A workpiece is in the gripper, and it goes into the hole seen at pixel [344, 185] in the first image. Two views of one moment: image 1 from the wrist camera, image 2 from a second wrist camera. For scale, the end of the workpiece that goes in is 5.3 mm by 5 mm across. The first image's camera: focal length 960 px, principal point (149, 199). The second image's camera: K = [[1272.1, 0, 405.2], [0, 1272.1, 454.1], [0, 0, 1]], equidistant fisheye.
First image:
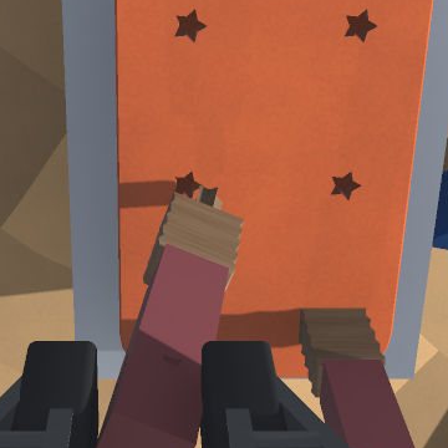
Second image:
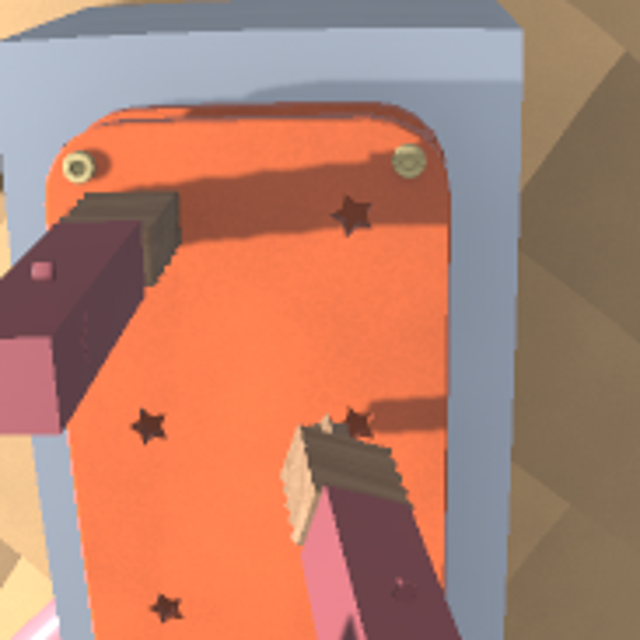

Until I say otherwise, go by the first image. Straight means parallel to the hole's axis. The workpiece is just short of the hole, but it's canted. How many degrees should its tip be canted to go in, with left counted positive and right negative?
+9°

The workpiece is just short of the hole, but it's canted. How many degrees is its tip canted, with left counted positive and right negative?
-9°

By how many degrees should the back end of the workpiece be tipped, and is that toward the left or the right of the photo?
9°, toward the right.

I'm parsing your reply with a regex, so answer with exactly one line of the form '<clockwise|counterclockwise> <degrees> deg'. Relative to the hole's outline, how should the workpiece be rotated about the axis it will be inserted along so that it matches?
counterclockwise 20 deg

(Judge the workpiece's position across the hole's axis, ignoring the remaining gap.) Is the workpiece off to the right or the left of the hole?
It's off to the left.

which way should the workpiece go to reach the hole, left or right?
right

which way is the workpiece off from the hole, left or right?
left
